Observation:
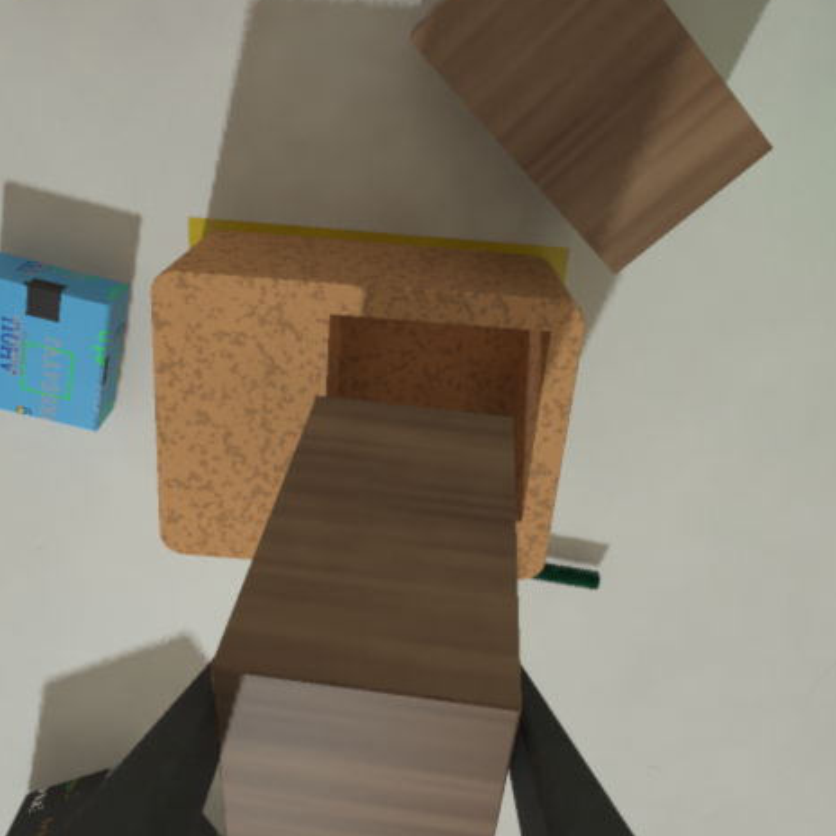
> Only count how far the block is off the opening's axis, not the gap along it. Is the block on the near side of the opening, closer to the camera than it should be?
No
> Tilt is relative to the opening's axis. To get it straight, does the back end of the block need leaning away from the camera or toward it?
Toward the camera
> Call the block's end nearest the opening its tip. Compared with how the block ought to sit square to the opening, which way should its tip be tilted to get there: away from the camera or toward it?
Away from the camera
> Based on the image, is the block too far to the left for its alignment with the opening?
Yes
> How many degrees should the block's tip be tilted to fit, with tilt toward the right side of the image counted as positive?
-5°
